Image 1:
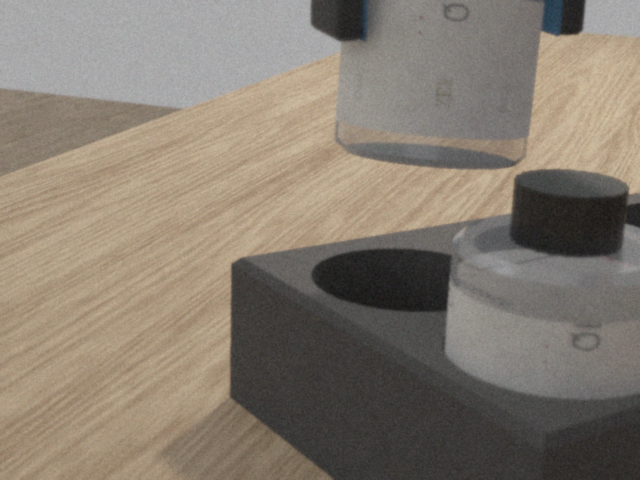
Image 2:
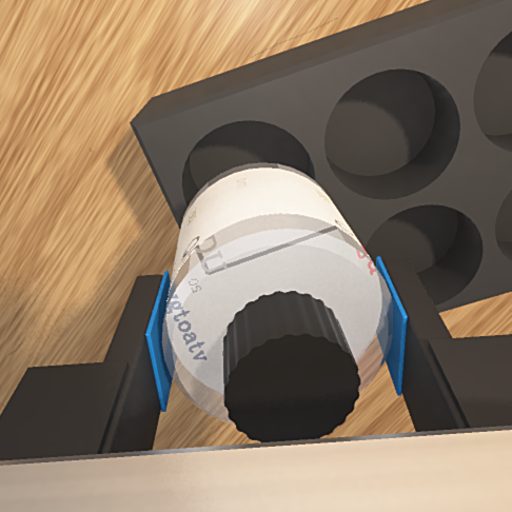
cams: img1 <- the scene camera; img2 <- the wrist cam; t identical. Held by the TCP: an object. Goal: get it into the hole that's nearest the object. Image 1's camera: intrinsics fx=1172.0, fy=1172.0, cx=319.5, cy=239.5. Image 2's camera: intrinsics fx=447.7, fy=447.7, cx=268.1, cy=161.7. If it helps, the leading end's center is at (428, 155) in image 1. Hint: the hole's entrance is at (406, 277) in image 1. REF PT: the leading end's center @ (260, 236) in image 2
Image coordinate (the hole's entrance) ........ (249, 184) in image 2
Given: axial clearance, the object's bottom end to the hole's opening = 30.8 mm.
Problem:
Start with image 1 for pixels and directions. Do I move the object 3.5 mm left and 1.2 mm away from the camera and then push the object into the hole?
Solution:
Not yet. Tilt the object's back end 5.7 degrees toward the camera, pivoting on its leading end. Then make that move, and push it straight in.
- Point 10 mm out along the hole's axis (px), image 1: (408, 238)
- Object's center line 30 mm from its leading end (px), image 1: (441, 24)
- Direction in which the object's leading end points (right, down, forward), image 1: [-0.08, 0.98, 0.21]
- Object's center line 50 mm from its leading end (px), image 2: (286, 359)
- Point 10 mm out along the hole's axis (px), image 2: (249, 197)
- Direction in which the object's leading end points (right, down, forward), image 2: [-0.11, -0.28, 0.95]
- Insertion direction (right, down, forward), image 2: [-0.05, -0.36, 0.93]
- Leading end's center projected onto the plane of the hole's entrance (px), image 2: (257, 190)
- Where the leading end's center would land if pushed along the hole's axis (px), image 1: (420, 280)
